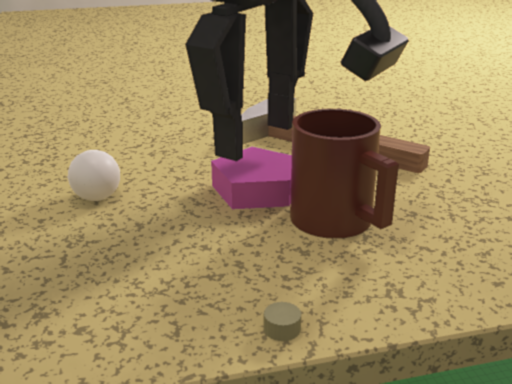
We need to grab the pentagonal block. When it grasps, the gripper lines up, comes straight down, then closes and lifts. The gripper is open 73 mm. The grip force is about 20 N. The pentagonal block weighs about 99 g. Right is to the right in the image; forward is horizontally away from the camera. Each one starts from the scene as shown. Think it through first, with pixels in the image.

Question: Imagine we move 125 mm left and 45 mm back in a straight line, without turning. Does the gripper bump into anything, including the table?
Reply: Path of the gripper's tip: [256, 140] to [102, 162]
Height above the table: 51 mm to 51 mm
Nothing is in the way.
Answer: No.

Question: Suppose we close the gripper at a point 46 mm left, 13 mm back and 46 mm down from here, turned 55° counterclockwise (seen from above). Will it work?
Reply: Open fingertips: [192, 177] and [218, 212]
Their height above the table: 5 mm
Way in: clear.
Between the pads: nothing. They close 3 mm to the side of it.
Answer: No

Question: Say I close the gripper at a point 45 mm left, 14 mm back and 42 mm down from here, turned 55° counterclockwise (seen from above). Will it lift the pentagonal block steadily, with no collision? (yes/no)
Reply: Open fingertips: [193, 174] and [219, 208]
Their height above the table: 9 mm
Way in: clear.
Between the pads: nothing. They close 3 mm to the side of it.
Answer: no

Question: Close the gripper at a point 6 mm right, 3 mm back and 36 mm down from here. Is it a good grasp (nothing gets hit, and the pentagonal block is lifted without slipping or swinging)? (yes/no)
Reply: Open fingertips: [240, 195] and [284, 165]
Their height above the table: 15 mm
Way in: a finger hits the pentagonal block at [274, 152].
Answer: no

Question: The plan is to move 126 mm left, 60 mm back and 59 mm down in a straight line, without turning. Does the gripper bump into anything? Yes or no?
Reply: Path of the gripper's tip: [256, 140] to [104, 234]
Height above the table: 51 mm to -8 mm
After 65 mm, a finger hits the pentagonal block at [227, 167].
Answer: Yes

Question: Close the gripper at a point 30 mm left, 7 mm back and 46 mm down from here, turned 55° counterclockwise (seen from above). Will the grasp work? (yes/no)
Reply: Open fingertips: [209, 175] and [237, 209]
Their height above the table: 5 mm
Way in: clear.
The fingers overlap it by 21 mm from their tips.
Width at the pads: 57 mm
Once gripped, the pads press on it about 20° from head-on.
Weight: about 99 g
Center of mass: [256, 177], 31 mm horizontally from the middle of where it's gripped
The pads can hold that.
Answer: yes

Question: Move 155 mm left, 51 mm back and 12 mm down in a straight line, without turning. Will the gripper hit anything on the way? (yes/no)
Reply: Path of the gripper's tip: [256, 140] to [65, 178]
Height above the table: 51 mm to 38 mm
After 148 mm, a finger hits the ball at [107, 156].
Answer: yes

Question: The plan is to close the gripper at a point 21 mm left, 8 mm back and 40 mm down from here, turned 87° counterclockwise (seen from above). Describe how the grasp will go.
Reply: Open fingertips: [201, 175] and [266, 196]
Their height above the table: 11 mm
Way in: a finger hits the mug at [296, 116].
Answer: A finger hits the mug on the way in.
